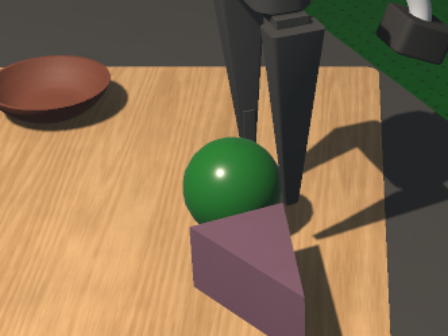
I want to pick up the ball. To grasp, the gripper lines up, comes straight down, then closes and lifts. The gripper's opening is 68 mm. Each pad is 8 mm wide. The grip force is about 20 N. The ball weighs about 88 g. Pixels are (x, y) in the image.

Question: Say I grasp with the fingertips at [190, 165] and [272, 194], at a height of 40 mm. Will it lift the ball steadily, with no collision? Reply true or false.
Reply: true
